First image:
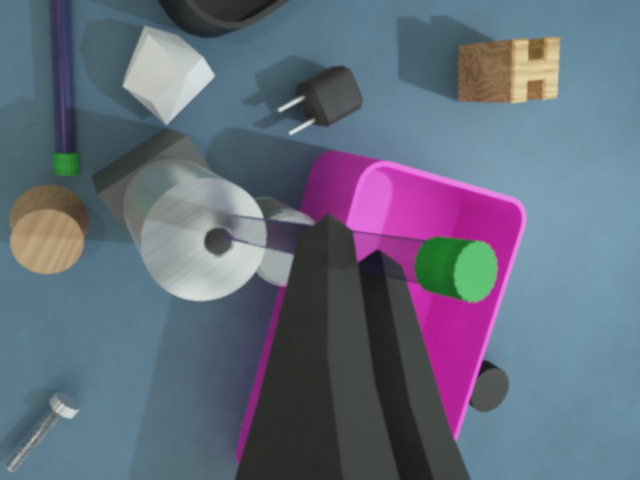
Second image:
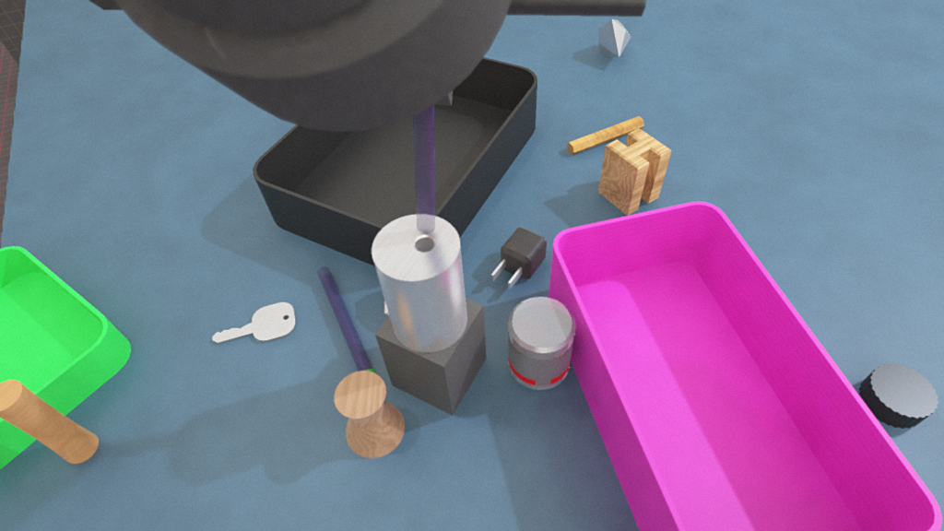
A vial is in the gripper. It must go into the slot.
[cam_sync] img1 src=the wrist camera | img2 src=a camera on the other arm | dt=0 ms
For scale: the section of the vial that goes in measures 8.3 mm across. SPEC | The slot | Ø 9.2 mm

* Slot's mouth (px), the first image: (218, 241)
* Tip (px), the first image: (232, 227)
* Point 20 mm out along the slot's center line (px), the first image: (235, 257)
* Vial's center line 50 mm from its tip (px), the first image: (316, 242)
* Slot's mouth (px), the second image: (424, 243)
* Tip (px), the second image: (426, 228)
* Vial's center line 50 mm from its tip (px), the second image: (423, 127)
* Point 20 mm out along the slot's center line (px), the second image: (419, 212)
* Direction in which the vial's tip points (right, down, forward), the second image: [-0.03, 0.76, 0.65]
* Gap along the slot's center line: 3 mm
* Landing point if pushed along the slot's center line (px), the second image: (426, 233)
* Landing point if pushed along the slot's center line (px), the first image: (229, 225)
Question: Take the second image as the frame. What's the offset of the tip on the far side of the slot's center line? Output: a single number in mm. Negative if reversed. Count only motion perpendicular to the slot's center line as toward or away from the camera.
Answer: +6
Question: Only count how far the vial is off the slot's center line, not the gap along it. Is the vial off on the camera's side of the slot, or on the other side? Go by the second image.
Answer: the other side
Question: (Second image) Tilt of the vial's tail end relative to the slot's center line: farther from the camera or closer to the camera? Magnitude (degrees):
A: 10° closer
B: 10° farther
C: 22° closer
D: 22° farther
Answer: B
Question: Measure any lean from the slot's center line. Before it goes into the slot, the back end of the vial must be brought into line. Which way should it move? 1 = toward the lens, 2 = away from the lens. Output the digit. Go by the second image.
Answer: 1
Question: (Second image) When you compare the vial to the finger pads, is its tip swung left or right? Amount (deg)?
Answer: Left, 3°
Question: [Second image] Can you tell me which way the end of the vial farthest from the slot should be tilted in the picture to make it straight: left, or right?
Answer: Left
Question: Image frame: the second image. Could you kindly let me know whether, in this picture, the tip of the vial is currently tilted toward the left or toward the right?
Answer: The tip is tilted toward the left.
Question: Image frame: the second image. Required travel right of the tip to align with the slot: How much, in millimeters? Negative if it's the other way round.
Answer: -2
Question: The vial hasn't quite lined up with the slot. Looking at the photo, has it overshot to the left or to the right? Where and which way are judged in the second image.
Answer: It has overshot to the right.
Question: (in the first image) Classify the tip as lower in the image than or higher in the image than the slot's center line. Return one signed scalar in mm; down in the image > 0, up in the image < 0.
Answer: -5
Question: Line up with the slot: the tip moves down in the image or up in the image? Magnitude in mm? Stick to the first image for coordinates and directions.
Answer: Down, 5 mm
